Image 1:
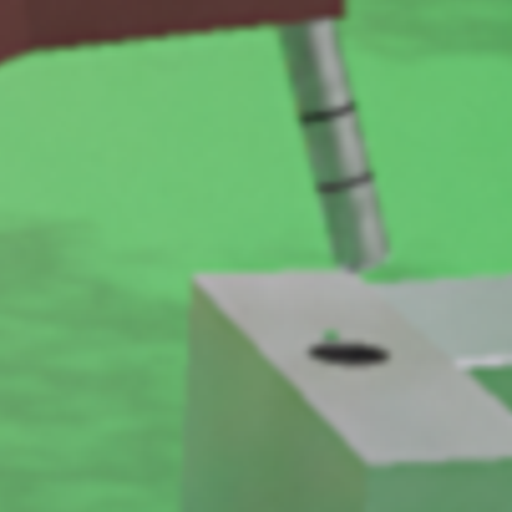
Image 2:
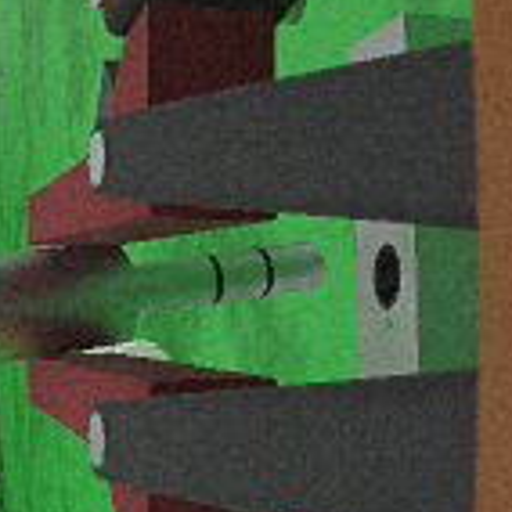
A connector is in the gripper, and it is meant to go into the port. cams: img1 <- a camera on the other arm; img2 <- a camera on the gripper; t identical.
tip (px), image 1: (365, 266)
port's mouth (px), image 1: (349, 354)
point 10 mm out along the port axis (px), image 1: (354, 263)
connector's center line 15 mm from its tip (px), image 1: (331, 128)
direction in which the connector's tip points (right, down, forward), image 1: [0.24, 0.94, 0.23]
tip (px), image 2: (315, 263)
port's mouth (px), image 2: (387, 276)
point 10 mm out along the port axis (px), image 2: (318, 275)
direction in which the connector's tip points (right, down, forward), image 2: [0.90, -0.13, 0.41]
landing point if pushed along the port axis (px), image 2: (385, 264)
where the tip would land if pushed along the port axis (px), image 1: (359, 358)
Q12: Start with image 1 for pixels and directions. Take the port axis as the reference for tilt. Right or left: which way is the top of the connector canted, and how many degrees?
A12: Left, 17 degrees
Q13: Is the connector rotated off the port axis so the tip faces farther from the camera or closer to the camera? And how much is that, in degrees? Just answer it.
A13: 3° closer
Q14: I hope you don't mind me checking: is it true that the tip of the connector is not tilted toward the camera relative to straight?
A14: No
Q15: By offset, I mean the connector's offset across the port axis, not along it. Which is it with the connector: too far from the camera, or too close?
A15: Too close to the camera, 1 mm.
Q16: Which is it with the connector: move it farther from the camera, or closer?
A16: Move it farther from the camera, 1 mm.
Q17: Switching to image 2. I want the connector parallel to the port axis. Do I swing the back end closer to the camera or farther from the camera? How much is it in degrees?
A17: 16° farther
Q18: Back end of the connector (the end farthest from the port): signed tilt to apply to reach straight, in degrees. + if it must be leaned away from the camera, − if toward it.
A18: 16°
